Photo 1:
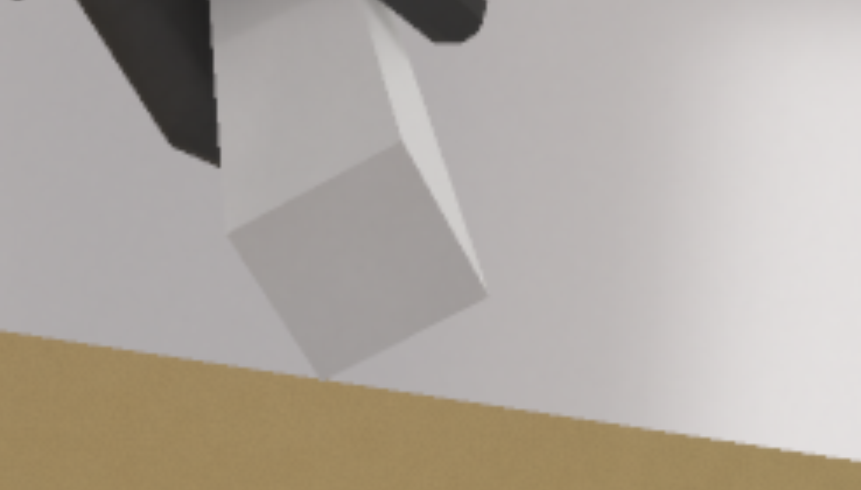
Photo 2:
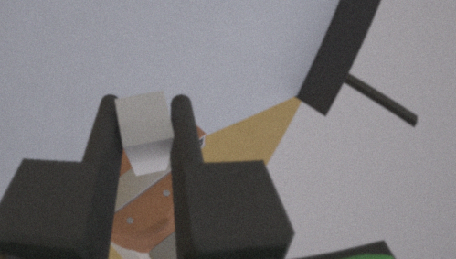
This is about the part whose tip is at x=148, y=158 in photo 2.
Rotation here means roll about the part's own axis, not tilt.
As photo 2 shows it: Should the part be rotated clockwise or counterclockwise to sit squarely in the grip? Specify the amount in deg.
12° clockwise
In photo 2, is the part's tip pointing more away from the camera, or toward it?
away
